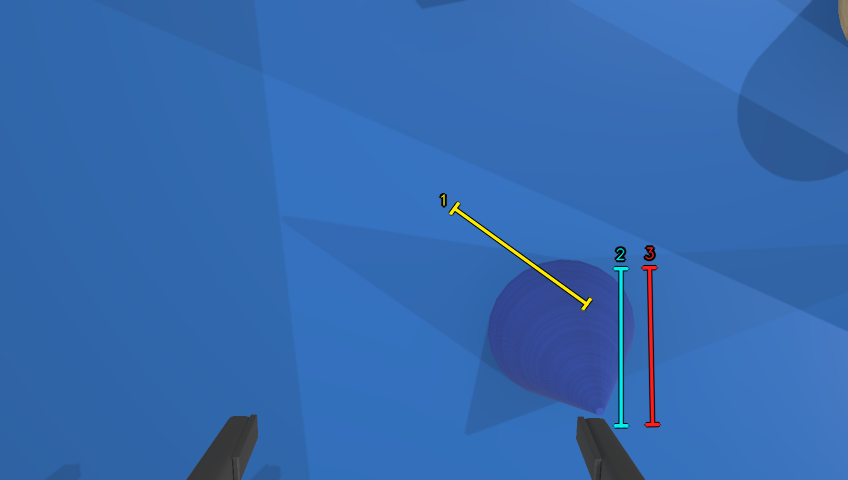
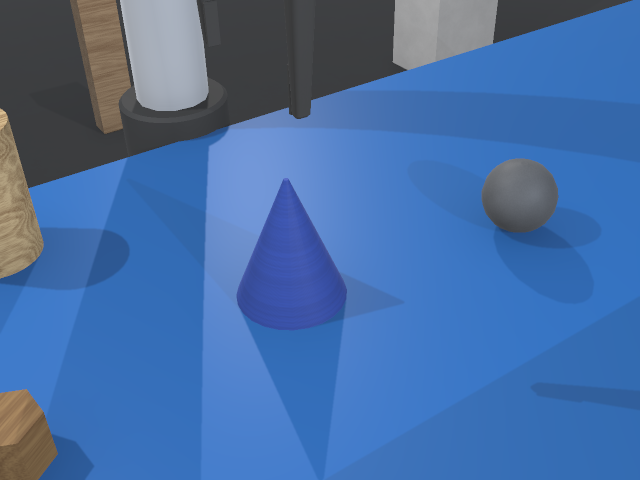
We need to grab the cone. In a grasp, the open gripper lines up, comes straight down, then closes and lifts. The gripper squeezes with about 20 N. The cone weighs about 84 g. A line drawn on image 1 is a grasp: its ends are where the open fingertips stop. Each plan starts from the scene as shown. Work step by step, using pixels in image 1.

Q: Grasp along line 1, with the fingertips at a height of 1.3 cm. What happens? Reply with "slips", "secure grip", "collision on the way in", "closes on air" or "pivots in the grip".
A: Open fingertips: [454, 208] and [586, 304]
Way in: a finger hits the cone at [600, 336].
Answer: collision on the way in

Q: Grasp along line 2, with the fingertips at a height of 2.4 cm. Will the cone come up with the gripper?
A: Open fingertips: [620, 268] and [621, 425]
Way in: clear.
The fingers overlap it by 1.2 cm from their tips.
They only catch its edge, so the first finger pushes it aside.
Answer: No
